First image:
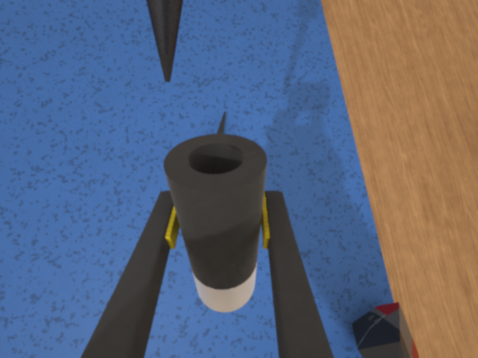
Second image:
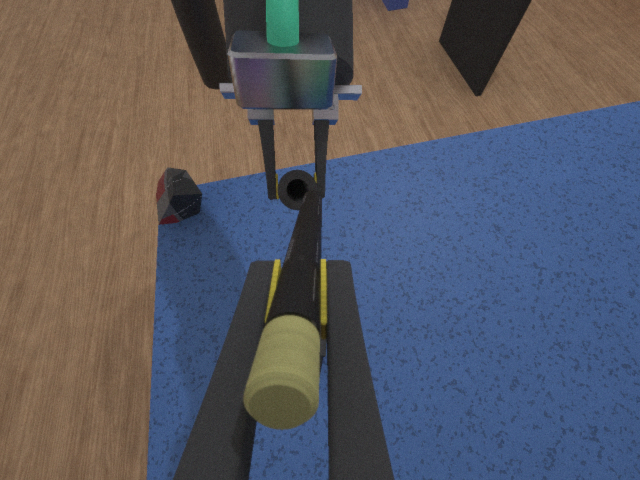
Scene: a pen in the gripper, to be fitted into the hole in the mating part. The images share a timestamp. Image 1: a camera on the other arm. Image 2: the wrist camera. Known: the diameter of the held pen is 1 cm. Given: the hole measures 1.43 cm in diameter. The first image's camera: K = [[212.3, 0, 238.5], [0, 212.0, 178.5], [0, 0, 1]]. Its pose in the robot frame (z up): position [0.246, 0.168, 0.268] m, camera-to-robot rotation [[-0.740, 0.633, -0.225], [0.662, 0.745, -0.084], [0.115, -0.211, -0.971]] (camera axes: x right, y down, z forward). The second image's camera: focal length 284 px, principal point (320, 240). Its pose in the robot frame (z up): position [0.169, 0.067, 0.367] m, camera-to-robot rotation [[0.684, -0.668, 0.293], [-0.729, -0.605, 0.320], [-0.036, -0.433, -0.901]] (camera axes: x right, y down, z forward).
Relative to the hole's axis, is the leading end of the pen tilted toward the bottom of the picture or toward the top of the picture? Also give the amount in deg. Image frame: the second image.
8° up
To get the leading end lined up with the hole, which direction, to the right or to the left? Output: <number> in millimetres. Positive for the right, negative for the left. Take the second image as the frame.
-8.7
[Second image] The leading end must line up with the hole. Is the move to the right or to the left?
Left
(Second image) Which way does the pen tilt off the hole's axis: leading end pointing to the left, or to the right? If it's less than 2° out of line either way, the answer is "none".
Right
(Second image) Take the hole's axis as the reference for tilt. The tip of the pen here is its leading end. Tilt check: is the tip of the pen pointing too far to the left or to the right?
right
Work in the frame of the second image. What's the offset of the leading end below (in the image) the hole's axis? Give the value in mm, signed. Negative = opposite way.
0.4
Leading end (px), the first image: (167, 81)
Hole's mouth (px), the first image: (216, 157)
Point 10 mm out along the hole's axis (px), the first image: (213, 119)
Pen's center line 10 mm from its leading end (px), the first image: (165, 21)
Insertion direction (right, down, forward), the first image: [0.00, 0.78, 0.63]
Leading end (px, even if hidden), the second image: (313, 192)
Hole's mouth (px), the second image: (297, 190)
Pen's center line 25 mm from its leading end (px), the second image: (312, 202)
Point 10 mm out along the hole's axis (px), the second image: (298, 191)
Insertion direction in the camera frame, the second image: [-0.12, -0.22, 0.97]
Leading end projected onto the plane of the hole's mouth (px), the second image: (311, 190)
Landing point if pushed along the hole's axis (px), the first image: (182, 156)
